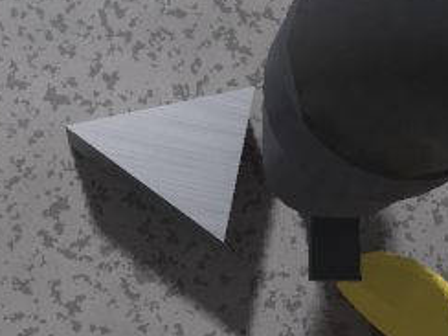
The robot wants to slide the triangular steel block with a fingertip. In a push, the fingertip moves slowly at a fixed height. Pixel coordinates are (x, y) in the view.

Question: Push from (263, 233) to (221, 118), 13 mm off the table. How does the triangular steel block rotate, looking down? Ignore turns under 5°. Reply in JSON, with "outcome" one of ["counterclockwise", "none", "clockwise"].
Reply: {"outcome": "counterclockwise"}
